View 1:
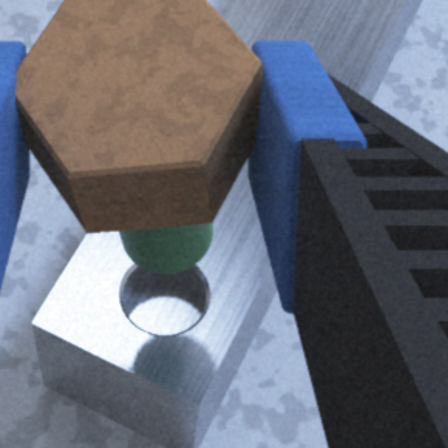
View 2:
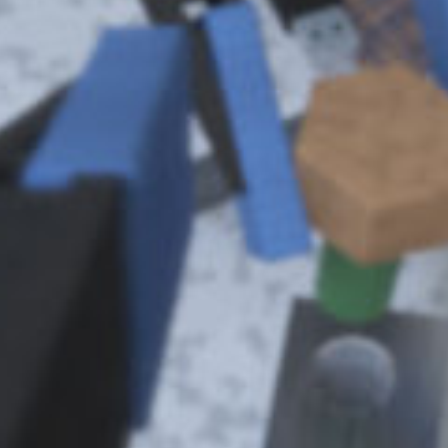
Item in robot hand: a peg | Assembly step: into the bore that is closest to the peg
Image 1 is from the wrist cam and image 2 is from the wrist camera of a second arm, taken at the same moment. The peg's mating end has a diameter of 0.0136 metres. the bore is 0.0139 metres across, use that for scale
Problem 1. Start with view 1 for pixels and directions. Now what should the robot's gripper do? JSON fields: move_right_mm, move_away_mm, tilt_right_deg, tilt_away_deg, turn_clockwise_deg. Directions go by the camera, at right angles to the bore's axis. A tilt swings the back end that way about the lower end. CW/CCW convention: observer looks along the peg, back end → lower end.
{"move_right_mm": 0.0, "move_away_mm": 2.4, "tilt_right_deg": 7, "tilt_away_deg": 2, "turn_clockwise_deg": 0}
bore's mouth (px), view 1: (164, 293)
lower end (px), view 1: (167, 231)
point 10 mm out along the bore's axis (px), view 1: (165, 265)
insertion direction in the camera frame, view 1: [0.00, 0.57, 0.82]
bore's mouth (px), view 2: (352, 374)
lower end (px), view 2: (353, 289)
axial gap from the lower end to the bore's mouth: 25.3 mm
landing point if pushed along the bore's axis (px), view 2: (349, 363)
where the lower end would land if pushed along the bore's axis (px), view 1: (163, 306)
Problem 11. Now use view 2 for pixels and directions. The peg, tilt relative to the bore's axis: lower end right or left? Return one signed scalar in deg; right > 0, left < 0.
-5.8
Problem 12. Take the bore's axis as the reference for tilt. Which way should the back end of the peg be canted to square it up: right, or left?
It should be canted left.
